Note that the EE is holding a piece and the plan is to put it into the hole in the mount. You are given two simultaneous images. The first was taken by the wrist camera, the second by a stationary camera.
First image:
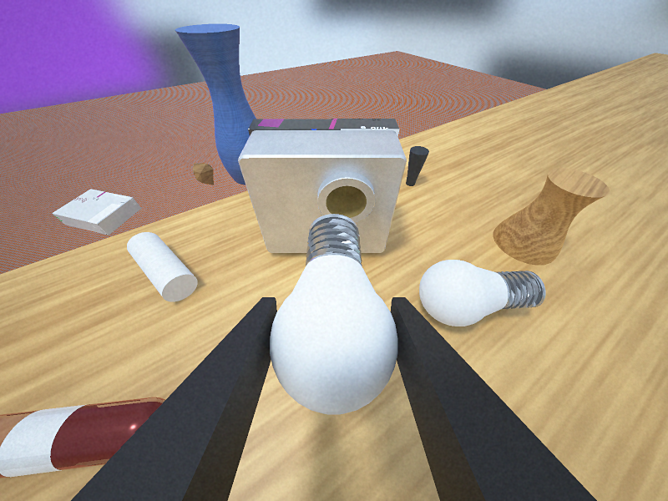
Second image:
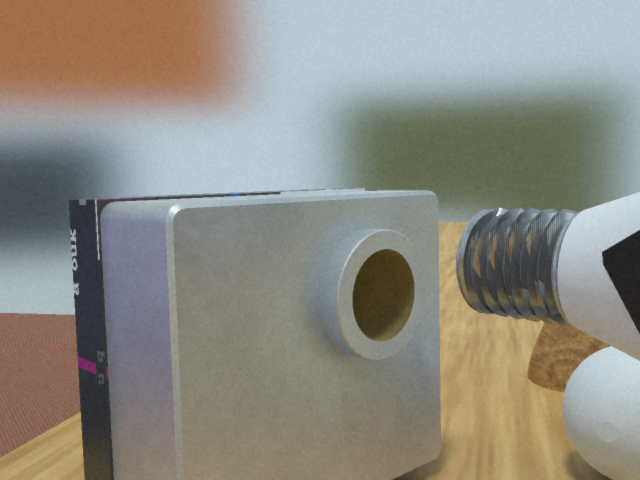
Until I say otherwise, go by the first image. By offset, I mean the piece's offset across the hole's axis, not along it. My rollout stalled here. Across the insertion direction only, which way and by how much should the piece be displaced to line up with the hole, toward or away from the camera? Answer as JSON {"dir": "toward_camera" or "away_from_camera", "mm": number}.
{"dir": "away_from_camera", "mm": 14.2}
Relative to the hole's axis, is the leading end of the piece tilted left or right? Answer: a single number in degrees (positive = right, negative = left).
0
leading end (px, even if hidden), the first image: (333, 231)
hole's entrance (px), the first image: (346, 203)
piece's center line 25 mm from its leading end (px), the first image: (333, 271)
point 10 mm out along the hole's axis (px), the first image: (346, 213)
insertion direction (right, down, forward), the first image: [0.00, -0.75, 0.66]
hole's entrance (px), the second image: (384, 295)
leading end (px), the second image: (485, 260)
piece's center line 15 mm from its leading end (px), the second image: (541, 265)
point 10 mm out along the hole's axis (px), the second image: (411, 299)
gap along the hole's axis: 40.2 mm
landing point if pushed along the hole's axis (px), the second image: (364, 250)
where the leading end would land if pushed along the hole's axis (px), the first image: (333, 185)
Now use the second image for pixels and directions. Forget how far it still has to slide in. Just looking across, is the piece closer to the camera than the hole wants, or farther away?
closer
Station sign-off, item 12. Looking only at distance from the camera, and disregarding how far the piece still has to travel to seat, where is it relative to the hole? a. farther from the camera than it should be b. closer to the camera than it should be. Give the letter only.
b
